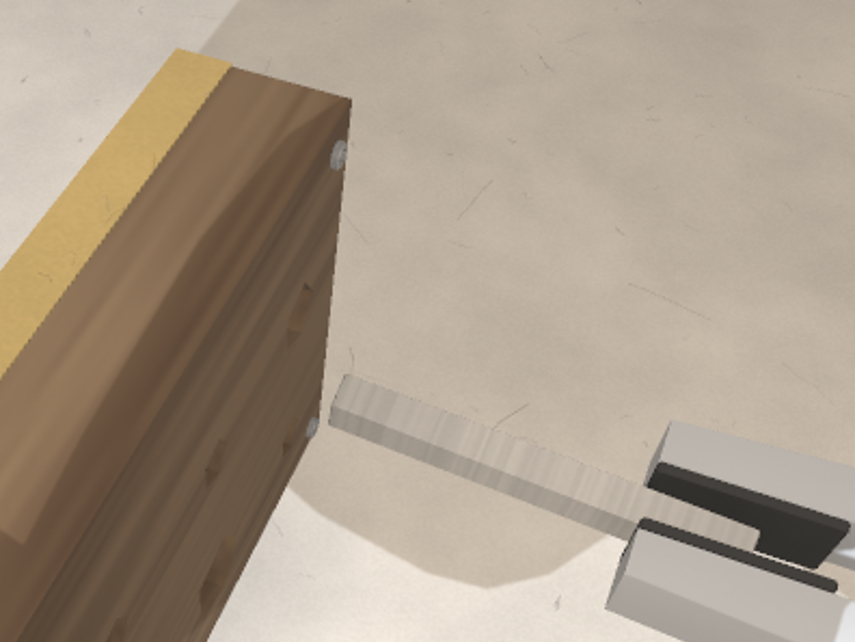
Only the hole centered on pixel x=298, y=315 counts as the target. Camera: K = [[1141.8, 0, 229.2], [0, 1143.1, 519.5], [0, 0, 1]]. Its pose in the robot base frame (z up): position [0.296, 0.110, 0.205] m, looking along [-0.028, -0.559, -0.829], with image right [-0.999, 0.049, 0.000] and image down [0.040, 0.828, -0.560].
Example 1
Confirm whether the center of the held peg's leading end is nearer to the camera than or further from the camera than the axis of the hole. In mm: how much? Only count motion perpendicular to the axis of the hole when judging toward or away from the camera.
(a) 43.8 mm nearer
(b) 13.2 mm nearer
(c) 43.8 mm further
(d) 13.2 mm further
d

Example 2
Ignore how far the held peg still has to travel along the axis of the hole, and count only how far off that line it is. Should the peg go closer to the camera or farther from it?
Closer

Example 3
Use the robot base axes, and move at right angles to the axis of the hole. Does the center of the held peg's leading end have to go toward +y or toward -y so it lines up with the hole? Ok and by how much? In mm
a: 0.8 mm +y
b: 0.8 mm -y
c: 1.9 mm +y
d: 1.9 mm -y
a

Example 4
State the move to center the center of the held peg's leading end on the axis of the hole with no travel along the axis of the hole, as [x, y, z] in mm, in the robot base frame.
[0.4, 0.8, 16.6]

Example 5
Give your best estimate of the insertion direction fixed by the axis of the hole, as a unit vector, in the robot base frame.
[0.89, -0.45, 0.00]

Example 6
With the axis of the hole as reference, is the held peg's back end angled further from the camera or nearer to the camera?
further

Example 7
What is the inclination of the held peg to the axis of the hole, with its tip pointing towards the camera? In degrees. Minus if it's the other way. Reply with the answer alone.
+3

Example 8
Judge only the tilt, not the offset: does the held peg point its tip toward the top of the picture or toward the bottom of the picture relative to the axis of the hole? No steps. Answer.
up

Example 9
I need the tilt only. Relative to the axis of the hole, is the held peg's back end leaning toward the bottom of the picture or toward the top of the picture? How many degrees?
down, 3 degrees

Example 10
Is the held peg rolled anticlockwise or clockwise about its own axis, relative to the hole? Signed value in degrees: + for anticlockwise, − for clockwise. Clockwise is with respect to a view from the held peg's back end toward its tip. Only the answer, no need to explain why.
+5
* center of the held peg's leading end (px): (338, 396)
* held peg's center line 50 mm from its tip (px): (631, 509)
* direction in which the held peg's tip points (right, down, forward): [-0.91, -0.37, 0.17]
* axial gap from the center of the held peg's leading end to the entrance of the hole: 7.6 mm
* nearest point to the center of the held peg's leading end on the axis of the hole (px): (344, 330)
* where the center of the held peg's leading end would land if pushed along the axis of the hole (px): (295, 382)
